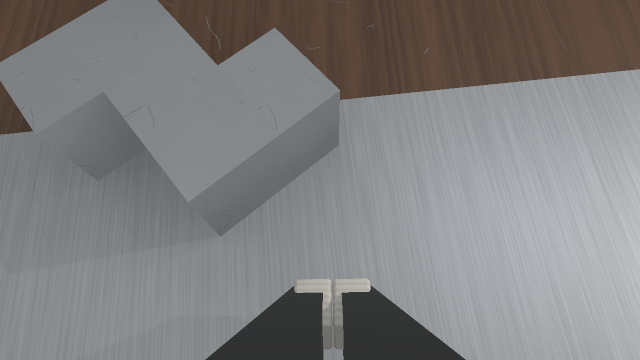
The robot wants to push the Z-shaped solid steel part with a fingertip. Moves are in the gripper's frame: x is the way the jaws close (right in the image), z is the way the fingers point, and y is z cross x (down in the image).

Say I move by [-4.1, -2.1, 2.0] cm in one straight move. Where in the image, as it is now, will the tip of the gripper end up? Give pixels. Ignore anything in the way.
[189, 190]

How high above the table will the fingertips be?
1.8 cm

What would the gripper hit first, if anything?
The Z-shaped solid steel part
